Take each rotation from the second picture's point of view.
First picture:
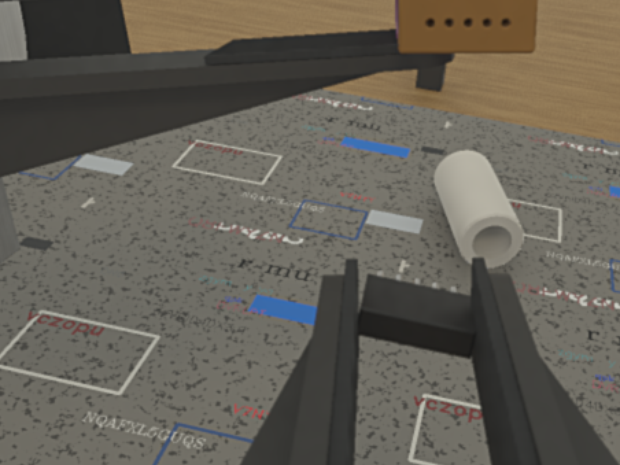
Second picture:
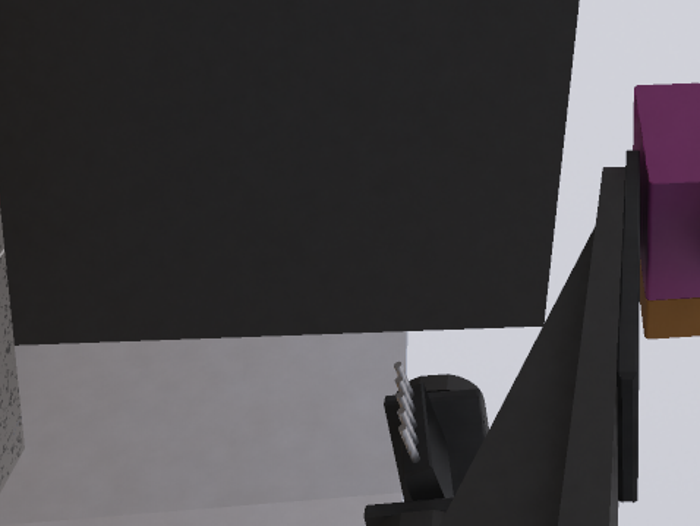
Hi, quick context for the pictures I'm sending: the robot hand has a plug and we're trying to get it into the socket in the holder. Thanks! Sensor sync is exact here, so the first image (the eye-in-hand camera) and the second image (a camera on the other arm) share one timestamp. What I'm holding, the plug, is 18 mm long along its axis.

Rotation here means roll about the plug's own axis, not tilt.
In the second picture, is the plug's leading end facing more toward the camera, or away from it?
Toward
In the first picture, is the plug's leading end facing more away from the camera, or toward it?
Away
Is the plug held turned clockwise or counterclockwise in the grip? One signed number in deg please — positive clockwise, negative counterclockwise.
-12.1
